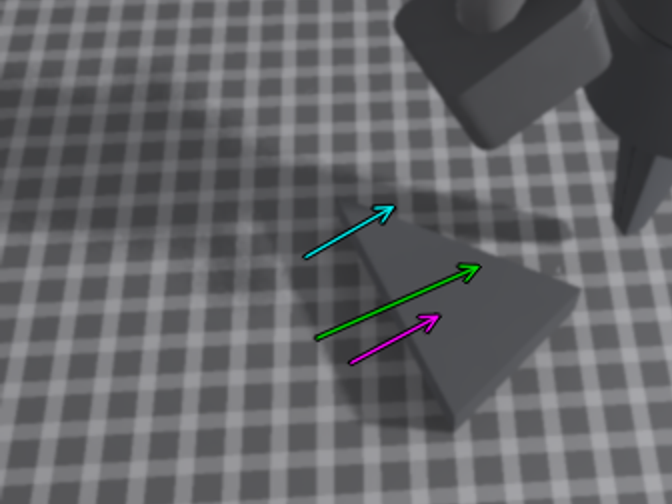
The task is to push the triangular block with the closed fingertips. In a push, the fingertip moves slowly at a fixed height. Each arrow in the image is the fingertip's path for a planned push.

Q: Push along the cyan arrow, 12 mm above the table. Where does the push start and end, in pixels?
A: From (305, 257) to (392, 207)

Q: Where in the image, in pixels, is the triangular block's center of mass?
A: (454, 305)

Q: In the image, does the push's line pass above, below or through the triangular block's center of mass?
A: Above it

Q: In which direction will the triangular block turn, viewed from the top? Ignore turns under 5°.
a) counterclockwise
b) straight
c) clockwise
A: c
